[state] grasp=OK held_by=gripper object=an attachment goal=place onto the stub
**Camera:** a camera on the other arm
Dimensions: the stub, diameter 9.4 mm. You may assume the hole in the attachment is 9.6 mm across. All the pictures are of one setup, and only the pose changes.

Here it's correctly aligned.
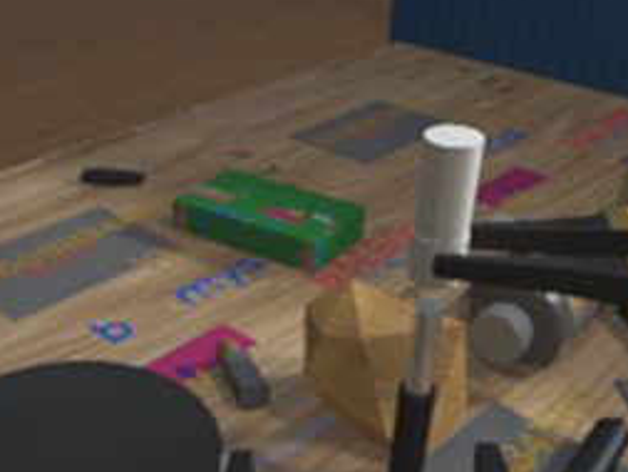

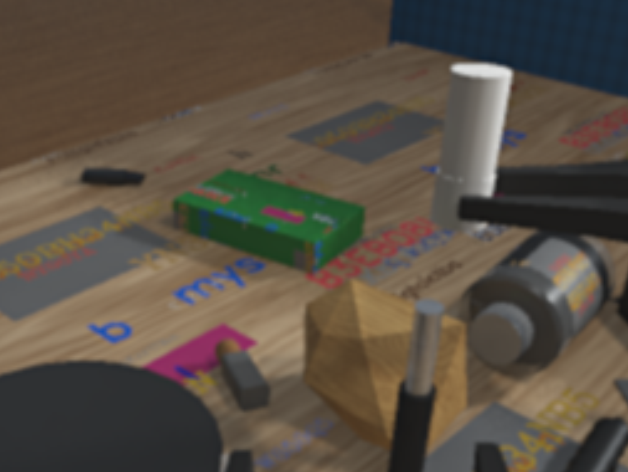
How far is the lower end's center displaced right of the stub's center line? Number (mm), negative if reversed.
4.8
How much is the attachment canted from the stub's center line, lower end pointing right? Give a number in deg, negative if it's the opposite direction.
0
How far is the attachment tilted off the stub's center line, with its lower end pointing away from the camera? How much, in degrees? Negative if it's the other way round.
-5
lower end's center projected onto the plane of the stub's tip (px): [445, 297]

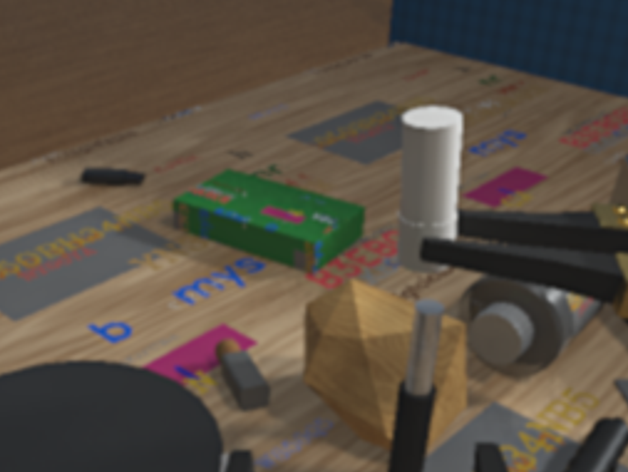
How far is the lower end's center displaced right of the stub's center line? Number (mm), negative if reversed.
-3.4
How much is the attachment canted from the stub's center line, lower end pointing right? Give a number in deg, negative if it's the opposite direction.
4
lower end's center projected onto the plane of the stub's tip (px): [419, 303]

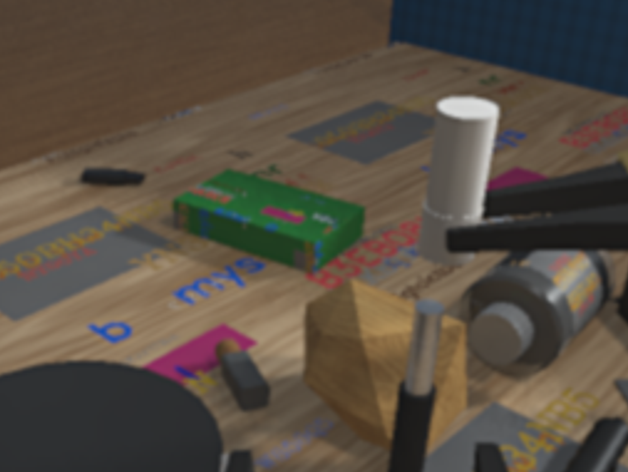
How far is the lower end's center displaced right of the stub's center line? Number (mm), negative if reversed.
2.5
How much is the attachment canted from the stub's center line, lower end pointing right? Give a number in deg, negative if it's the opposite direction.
0
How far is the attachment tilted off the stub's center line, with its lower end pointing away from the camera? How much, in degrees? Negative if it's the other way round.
1
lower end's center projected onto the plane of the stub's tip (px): [437, 307]

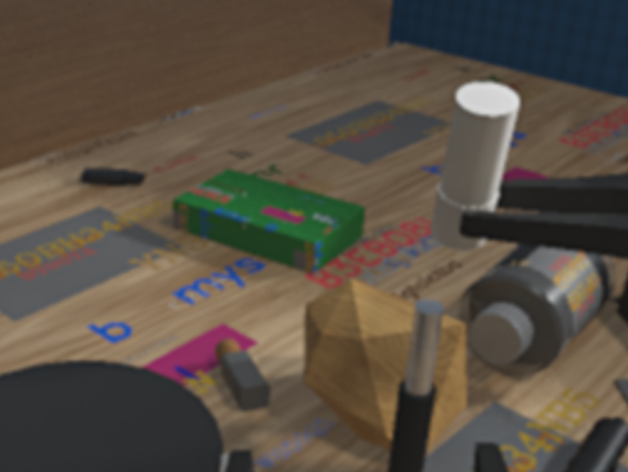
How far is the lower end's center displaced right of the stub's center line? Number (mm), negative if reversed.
5.6
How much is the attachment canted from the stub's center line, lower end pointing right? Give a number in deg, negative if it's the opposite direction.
-2
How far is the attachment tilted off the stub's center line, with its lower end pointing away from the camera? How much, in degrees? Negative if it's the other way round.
12
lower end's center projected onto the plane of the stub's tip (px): [447, 304]

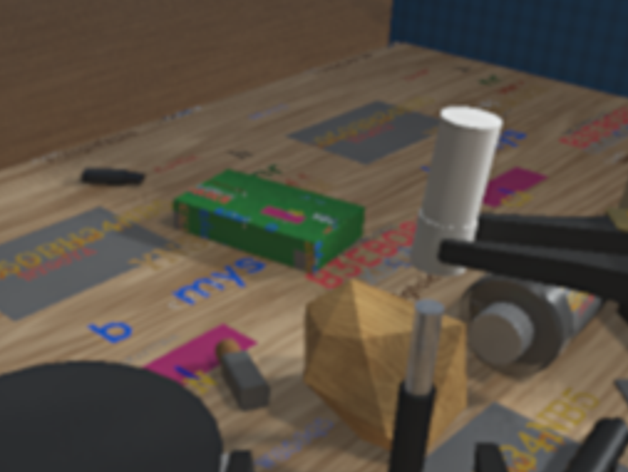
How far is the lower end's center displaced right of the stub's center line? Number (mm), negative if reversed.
0.3
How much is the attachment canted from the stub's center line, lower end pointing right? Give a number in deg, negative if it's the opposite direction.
-4
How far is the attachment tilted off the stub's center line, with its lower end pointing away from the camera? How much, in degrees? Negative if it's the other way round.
-3
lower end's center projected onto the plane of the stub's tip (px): [429, 312]

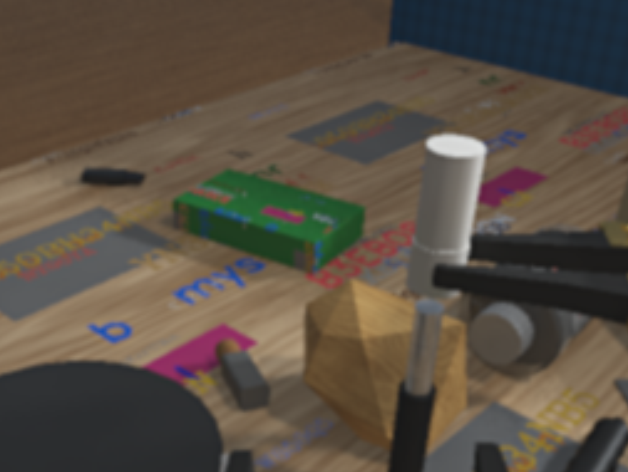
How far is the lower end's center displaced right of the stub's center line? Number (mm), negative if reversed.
0.3
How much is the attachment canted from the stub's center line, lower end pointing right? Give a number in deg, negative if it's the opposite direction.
-1
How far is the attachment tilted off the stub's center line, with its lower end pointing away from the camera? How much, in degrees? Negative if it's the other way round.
-1
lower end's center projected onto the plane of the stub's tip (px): [429, 309]

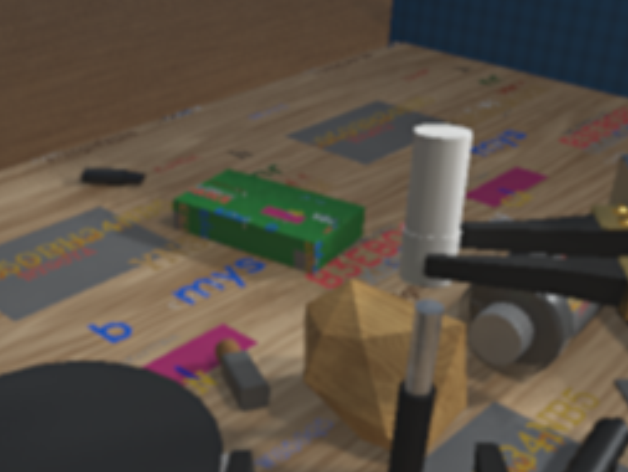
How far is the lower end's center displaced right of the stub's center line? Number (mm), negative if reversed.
-2.4
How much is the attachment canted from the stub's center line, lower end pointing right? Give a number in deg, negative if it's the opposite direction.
1
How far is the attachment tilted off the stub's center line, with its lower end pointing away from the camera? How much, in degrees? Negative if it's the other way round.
-8
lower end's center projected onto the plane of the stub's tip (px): [421, 306]
